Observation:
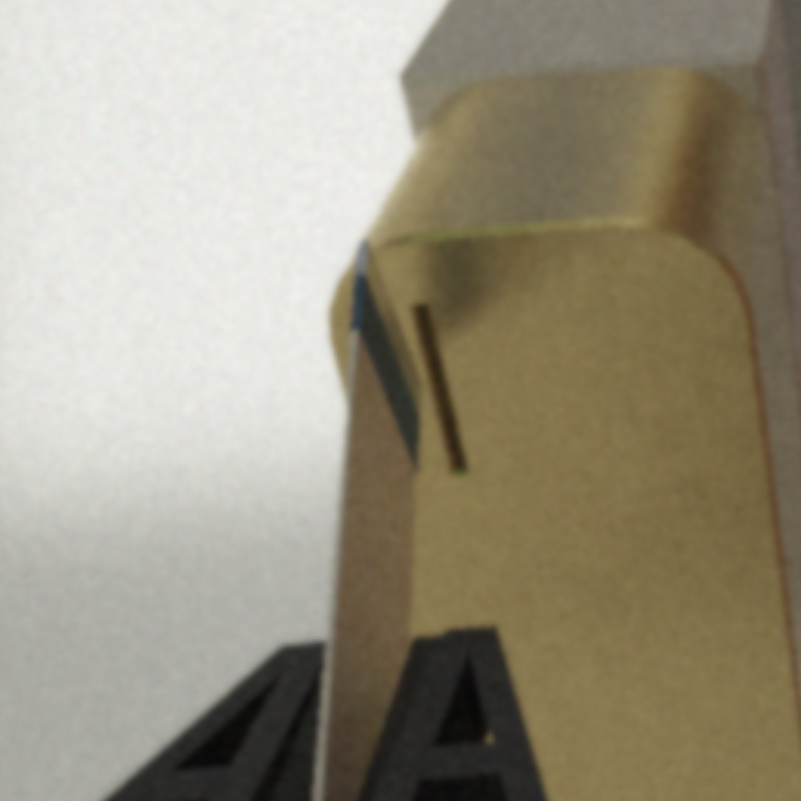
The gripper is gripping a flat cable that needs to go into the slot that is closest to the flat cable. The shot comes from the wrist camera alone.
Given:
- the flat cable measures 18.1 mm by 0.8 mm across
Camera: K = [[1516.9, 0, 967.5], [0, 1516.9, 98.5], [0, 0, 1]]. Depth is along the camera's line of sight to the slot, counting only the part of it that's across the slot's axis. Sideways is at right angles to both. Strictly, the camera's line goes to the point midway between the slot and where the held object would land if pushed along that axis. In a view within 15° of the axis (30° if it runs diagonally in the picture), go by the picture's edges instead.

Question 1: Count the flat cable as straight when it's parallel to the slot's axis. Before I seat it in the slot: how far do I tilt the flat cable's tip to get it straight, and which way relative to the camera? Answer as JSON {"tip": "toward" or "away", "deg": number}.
{"tip": "away", "deg": 8}

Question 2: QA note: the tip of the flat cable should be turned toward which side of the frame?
Right

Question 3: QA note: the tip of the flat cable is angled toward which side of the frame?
Left

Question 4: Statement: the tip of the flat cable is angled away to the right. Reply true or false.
false

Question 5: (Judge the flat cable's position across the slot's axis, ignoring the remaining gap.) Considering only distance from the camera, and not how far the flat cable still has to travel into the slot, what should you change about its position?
Move it farther from the camera

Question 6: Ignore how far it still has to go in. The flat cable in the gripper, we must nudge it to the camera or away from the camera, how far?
Away from the camera, 10.0 mm.

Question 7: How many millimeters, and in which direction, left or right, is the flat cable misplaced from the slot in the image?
6.6 mm, left

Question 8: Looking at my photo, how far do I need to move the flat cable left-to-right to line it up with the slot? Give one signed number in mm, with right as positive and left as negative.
+6.6 mm

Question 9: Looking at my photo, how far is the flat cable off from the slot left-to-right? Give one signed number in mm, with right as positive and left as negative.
-6.6 mm
